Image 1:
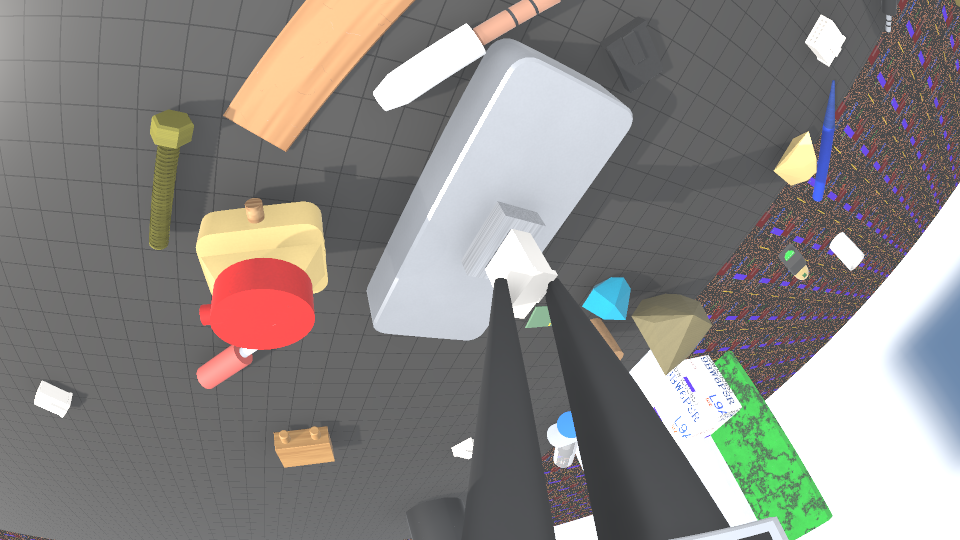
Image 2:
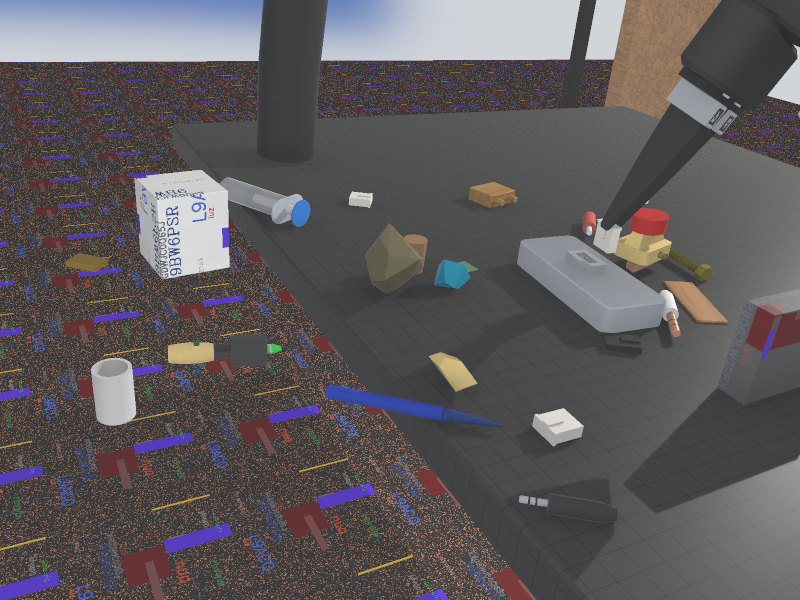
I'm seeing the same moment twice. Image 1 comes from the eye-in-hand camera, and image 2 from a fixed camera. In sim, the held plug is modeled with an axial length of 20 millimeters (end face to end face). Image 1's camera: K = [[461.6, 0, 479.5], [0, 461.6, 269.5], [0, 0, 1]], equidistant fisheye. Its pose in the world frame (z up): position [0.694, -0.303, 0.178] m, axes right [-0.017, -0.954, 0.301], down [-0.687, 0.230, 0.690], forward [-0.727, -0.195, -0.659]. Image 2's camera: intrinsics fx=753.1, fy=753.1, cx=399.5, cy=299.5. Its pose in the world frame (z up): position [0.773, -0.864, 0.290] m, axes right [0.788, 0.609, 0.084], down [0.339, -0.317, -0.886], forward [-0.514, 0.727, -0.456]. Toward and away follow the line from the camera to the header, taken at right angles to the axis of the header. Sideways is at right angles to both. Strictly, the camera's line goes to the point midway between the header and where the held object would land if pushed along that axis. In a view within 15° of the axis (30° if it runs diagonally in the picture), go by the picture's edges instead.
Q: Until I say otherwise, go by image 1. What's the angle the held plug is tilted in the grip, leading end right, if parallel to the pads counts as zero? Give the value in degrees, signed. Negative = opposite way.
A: -17
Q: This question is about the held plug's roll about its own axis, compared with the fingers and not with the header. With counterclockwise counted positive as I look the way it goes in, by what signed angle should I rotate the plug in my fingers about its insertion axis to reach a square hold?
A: 28°
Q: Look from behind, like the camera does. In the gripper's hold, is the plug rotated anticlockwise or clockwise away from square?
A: It's rotated clockwise by 28 degrees.
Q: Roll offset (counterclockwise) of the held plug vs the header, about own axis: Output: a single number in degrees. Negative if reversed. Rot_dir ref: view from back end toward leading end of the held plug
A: 0
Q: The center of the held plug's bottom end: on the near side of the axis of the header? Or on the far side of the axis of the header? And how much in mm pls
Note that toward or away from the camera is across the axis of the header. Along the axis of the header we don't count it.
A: 11.3 mm to the near side
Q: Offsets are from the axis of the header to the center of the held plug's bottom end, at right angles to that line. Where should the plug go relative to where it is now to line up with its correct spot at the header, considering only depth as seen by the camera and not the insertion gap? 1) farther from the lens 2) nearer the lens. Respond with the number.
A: 1
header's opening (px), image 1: [506, 251]
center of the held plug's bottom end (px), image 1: [507, 251]
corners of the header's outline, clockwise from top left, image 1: [510, 229], [528, 234], [502, 271], [484, 268]
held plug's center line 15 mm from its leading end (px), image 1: [523, 283]
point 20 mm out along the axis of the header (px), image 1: [526, 291]
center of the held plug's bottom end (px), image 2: [604, 248]
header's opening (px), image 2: [586, 257]
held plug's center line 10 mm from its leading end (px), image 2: [606, 236]
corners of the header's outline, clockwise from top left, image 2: [575, 253], [584, 252], [598, 262], [589, 263]
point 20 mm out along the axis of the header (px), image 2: [591, 233]
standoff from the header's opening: 10.2 mm
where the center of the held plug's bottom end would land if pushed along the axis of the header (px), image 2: [601, 260]
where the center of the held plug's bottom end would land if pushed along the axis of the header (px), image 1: [496, 231]
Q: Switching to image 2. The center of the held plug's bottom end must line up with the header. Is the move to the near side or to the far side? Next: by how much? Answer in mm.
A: 0.2 mm to the far side
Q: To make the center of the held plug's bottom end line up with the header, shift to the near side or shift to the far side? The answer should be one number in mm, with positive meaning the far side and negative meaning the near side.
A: 0.2
